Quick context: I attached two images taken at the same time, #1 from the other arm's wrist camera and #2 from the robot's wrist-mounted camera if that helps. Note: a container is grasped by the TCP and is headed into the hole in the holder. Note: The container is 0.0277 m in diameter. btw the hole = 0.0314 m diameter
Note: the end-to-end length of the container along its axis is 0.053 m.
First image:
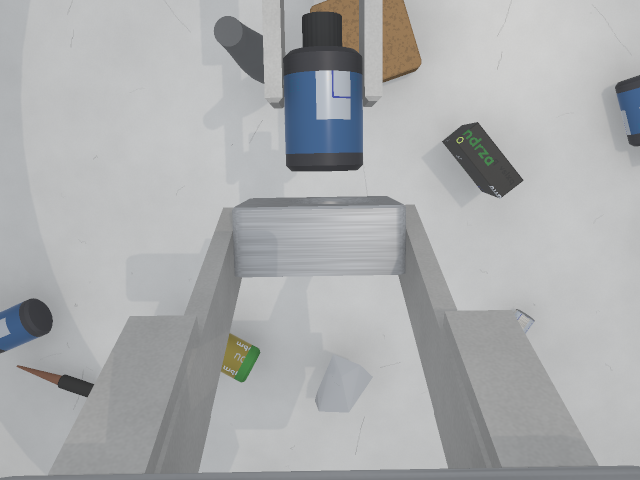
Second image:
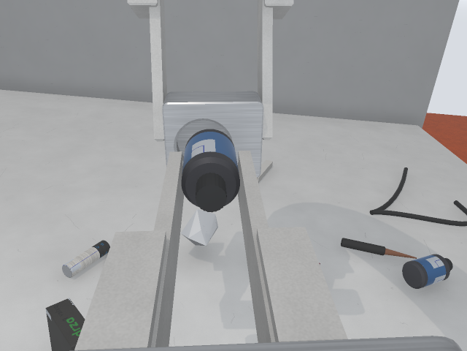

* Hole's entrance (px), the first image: (335, 200)
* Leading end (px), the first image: (324, 170)
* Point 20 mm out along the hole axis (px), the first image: (334, 144)
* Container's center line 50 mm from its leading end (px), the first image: (322, 25)
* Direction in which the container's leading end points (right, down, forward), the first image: [0.02, 0.99, 0.14]
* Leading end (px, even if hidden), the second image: (209, 151)
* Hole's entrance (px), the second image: (203, 146)
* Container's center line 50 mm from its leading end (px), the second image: (211, 195)
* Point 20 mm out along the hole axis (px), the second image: (203, 161)
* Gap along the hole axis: 10.9 mm
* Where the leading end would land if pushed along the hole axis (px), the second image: (209, 143)
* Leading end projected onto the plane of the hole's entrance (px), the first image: (325, 200)
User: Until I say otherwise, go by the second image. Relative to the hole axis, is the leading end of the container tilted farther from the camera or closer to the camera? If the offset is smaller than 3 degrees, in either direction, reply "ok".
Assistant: ok
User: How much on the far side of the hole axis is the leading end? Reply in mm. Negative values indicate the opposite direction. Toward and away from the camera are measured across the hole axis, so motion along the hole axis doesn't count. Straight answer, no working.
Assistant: -2.0
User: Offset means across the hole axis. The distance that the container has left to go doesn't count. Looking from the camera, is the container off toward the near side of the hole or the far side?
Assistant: Near side
